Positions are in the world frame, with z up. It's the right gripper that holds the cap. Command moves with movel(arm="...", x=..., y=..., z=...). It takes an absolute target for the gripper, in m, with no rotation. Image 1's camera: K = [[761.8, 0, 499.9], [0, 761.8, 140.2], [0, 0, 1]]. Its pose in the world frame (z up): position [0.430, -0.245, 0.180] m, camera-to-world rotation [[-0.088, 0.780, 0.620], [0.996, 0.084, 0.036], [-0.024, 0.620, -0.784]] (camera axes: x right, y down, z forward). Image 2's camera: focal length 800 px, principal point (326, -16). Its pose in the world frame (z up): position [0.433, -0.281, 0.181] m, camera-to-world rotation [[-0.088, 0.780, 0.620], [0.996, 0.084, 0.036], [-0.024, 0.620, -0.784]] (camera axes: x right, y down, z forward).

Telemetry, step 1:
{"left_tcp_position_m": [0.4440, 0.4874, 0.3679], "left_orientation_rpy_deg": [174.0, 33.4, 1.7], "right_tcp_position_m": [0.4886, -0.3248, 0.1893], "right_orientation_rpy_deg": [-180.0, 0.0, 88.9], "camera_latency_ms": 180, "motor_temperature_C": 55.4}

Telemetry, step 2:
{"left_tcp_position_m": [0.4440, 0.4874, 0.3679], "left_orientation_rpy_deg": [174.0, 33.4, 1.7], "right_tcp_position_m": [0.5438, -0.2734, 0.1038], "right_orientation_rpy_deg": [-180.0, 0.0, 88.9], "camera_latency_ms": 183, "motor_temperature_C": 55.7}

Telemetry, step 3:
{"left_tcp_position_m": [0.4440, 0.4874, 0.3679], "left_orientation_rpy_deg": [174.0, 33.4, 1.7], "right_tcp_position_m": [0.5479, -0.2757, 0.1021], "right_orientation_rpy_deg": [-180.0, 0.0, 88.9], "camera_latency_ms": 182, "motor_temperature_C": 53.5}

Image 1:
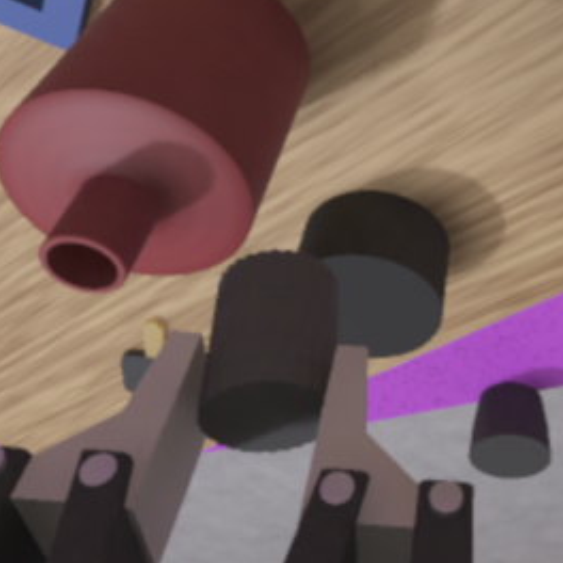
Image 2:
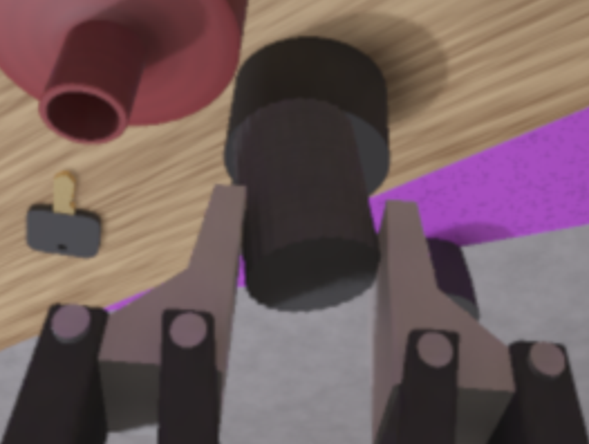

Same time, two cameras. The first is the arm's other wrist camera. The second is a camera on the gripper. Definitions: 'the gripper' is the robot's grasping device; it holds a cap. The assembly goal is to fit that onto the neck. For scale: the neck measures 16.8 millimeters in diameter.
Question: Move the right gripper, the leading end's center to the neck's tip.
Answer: movel(arm="right", x=0.5503, y=-0.3153, z=0.0986)
